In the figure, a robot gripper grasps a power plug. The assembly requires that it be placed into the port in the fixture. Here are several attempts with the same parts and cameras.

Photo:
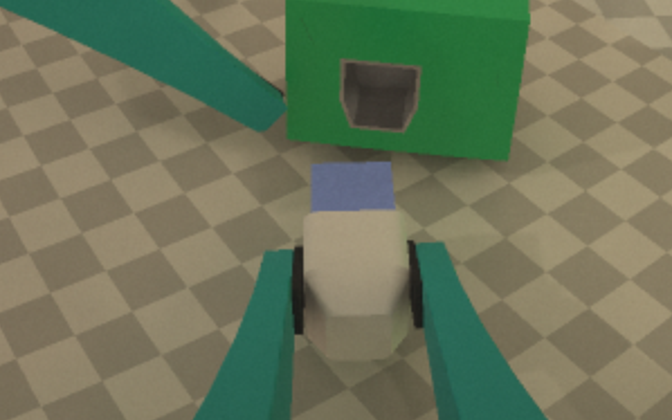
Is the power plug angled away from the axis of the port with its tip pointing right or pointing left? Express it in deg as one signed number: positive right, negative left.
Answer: -10
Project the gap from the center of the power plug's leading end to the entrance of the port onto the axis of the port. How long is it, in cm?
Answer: 2.68 cm

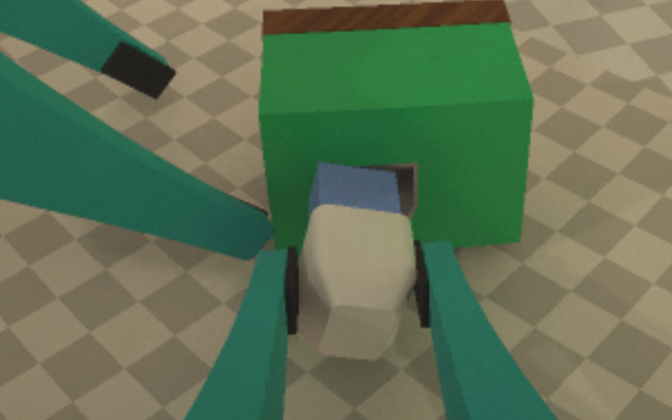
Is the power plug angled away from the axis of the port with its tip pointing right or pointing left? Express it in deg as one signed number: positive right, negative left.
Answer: 0
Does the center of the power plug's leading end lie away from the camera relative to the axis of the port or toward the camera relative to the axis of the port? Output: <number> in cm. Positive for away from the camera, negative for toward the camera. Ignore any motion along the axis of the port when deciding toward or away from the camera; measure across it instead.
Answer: -0.20
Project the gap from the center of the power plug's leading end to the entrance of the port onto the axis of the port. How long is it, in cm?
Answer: 0.11 cm

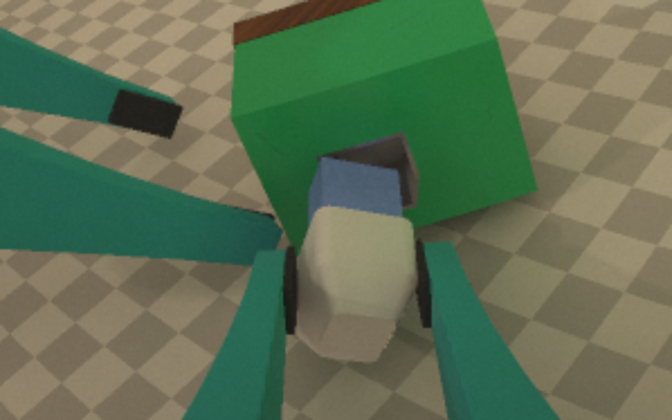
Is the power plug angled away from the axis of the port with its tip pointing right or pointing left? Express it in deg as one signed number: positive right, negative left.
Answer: 3
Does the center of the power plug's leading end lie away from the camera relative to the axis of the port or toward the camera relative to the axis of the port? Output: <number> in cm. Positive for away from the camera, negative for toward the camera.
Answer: 0.09
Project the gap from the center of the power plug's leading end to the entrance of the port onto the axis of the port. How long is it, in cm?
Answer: 0.12 cm

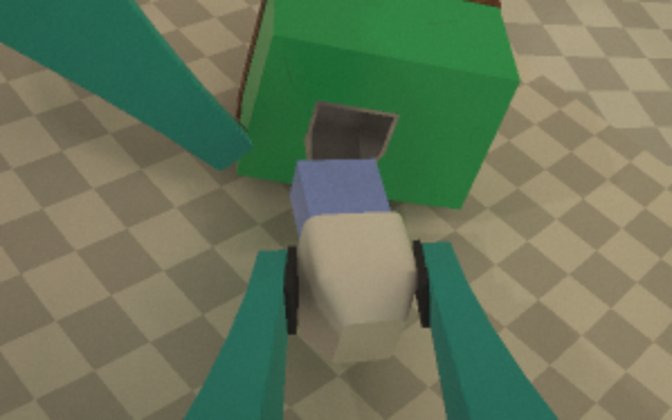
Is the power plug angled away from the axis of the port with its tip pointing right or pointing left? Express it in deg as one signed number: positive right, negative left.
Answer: -10
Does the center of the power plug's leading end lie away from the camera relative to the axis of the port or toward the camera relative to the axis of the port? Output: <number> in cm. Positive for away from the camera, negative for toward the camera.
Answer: -0.34
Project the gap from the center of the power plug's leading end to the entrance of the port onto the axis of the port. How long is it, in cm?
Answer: 1.50 cm

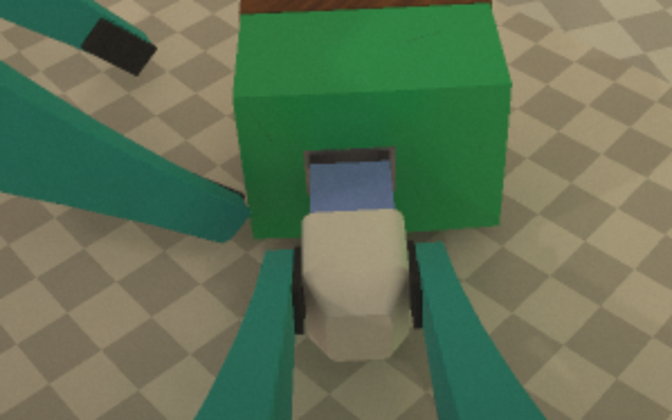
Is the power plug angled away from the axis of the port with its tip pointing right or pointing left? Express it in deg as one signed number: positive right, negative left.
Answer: 0
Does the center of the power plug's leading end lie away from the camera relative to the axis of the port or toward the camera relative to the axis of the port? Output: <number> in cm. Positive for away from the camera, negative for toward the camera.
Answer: 0.00
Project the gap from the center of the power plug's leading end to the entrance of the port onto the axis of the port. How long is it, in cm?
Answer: 0.20 cm

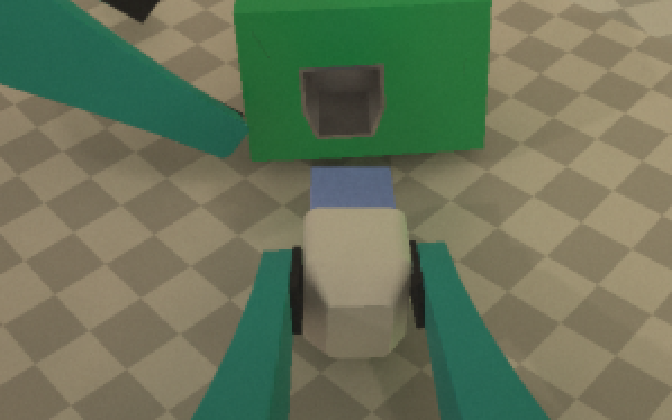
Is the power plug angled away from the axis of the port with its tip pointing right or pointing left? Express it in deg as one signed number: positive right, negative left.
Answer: -1
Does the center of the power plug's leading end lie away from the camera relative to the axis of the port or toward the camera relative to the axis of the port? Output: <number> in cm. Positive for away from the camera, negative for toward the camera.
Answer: 0.62
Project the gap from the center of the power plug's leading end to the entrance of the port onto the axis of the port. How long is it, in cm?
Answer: 1.88 cm

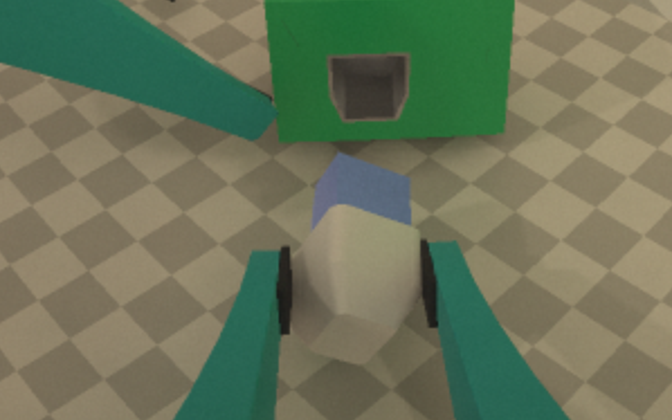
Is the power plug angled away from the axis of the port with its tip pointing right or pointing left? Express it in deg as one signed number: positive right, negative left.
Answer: 2
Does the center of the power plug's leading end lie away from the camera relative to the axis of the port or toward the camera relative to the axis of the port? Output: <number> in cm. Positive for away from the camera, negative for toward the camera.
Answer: 0.16
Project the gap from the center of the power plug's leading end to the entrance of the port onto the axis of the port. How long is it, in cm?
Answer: 2.48 cm

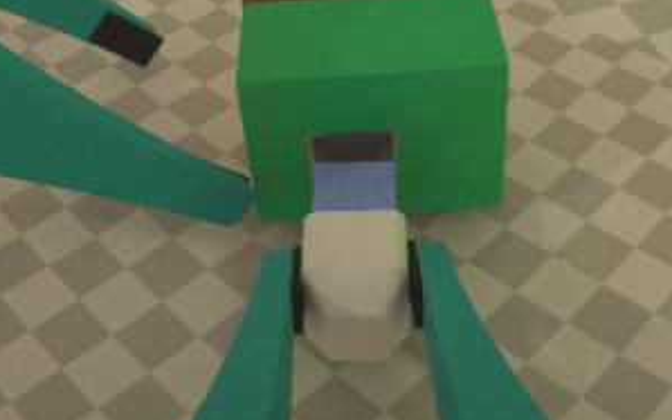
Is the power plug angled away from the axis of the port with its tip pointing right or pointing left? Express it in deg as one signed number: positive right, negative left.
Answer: 2
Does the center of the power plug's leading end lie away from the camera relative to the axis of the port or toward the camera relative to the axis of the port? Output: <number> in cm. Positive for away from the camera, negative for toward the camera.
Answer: 0.00
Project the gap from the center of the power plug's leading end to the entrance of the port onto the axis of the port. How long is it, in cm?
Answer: 0.62 cm
